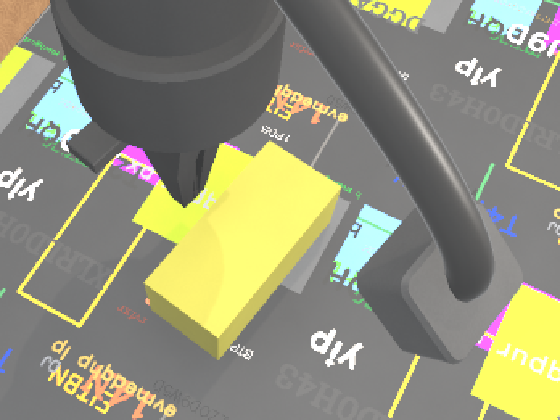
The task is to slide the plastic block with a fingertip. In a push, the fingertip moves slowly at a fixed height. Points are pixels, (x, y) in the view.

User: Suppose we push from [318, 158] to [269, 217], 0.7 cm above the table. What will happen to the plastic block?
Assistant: It slides along with almost no turn.
